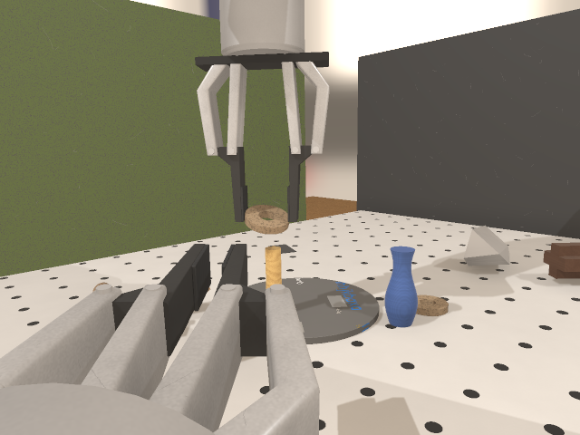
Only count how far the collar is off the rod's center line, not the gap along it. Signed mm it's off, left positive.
4.4 mm

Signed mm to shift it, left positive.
-4.4 mm

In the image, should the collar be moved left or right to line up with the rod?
Right

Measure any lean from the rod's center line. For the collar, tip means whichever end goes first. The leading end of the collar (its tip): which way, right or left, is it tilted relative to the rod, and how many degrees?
Left, 9°

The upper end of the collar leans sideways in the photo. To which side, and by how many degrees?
Right, 9°

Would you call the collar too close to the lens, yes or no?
Yes

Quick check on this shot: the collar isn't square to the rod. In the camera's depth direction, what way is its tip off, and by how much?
Away from the camera, 20°

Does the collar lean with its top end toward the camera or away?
toward

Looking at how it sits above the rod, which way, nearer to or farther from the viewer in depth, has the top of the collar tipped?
Toward the viewer
